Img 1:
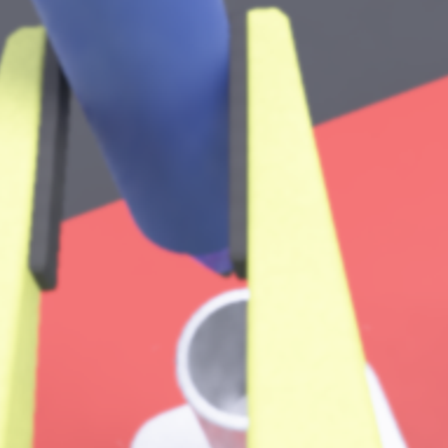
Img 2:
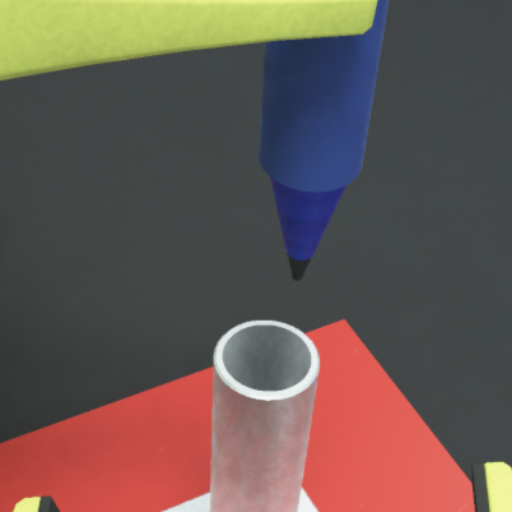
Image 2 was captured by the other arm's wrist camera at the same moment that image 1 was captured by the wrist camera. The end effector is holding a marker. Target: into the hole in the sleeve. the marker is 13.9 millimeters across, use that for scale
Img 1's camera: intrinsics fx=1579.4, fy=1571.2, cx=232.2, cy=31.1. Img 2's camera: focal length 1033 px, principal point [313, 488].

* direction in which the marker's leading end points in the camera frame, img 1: [0.13, 0.51, 0.85]
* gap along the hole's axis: 17.0 mm
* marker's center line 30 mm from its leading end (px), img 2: [316, 100]
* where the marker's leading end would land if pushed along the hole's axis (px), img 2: [288, 354]

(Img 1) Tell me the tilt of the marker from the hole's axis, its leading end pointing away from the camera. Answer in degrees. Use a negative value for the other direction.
0

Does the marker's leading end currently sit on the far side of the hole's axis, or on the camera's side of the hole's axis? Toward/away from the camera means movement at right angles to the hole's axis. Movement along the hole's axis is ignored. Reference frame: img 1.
far side

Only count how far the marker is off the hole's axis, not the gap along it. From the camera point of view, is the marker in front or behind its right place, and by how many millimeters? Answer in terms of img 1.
Behind, 3.4 mm
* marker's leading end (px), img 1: [226, 273]
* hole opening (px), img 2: [267, 357]
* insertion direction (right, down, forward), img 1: [0.13, 0.51, 0.85]
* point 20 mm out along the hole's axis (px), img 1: [224, 293]
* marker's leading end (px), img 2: [297, 277]
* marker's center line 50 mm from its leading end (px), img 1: [145, 42]
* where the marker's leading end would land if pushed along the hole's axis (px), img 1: [246, 327]
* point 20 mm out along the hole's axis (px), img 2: [275, 264]
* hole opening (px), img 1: [247, 356]

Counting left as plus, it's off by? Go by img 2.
-3.4 mm
